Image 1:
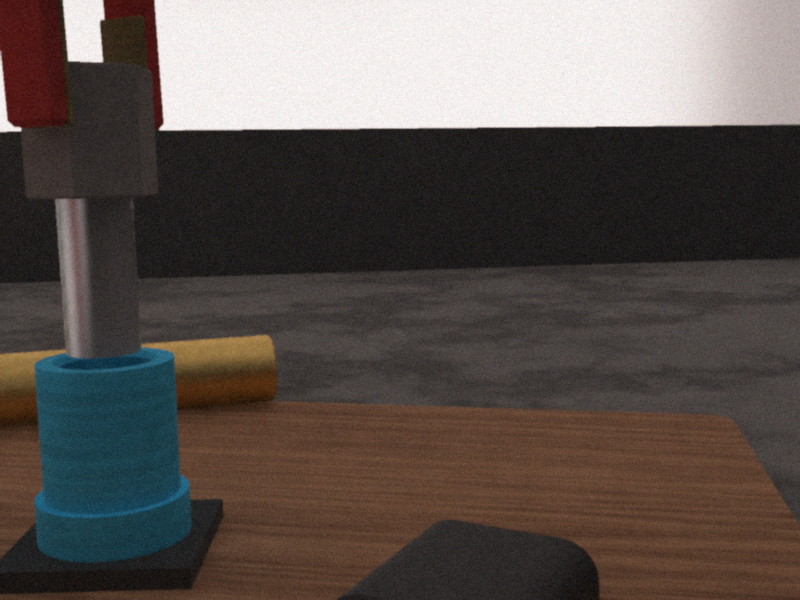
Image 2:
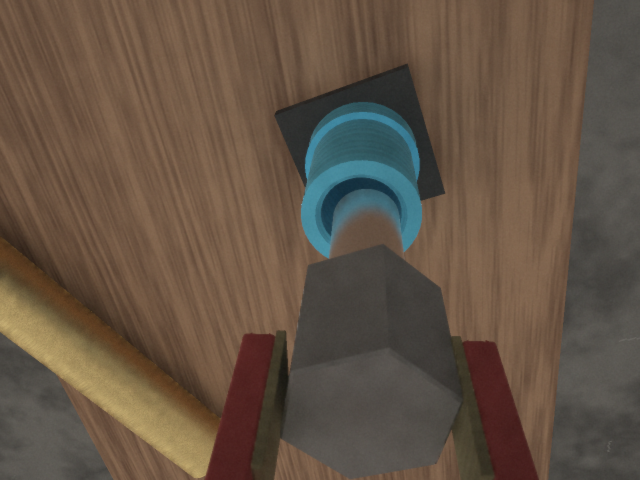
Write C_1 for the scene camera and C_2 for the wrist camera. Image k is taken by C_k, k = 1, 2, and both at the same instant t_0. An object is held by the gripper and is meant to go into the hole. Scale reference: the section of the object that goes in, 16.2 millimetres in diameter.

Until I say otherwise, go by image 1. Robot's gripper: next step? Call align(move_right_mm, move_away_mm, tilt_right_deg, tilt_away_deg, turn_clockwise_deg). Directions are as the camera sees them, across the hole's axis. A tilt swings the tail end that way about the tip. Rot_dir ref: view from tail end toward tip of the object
align(0.2, 1.4, 0, 0, 0)
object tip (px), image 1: (104, 351)
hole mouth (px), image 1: (105, 359)
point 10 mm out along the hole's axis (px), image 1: (103, 315)
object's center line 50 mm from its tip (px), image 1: (89, 124)
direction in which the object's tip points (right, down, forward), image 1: [0.02, 0.99, 0.14]
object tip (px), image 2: (366, 218)
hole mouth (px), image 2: (360, 216)
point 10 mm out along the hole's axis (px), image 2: (360, 237)
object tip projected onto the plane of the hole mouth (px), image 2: (366, 214)
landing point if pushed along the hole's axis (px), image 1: (104, 360)
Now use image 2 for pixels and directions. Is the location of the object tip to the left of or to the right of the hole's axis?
right
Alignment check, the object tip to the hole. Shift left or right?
left
